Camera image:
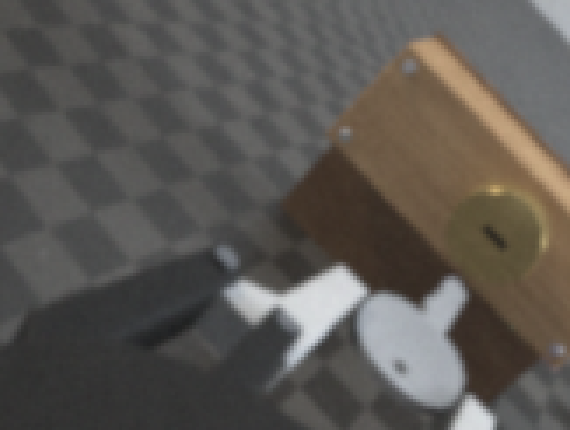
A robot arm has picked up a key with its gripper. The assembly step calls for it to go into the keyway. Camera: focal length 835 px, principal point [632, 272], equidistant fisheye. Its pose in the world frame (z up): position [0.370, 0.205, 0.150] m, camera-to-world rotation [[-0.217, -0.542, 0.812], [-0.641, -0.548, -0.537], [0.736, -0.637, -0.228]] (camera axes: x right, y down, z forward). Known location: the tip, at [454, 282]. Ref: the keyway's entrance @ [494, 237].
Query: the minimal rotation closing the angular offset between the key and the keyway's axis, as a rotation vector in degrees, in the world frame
[1, 4, -2]
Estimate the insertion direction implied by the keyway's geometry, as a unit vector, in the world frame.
[0.93, -0.36, 0.00]
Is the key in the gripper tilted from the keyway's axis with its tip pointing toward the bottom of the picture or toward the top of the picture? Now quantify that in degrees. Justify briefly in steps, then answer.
Tip at [454, 282]
50 mm back along its center line: [392, 376]
If it were straight, that would be at [397, 362]
The difference has a component of 15.3 px toward the bottom of the picture
At about 4.55 px/mm, that's 15.3 / 4.55 = 3.4 mm
Its tail end leans asin(3.4 / 50) = 4° that way, so its tip points toward the top of the picture
Answer: 4 degrees up
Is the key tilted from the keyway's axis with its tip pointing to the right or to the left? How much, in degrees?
2 degrees right
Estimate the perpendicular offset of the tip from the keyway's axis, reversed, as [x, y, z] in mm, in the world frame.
[-0.6, -1.6, 0.6]
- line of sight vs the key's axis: 27 degrees
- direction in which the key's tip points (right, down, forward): [0.06, -0.37, 0.93]
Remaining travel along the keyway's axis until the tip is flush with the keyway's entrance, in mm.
Hard to tell at this size: roughly 29 to 56 mm. A closer look would settle it.
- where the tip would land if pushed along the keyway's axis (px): [489, 235]
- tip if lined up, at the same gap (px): [460, 286]
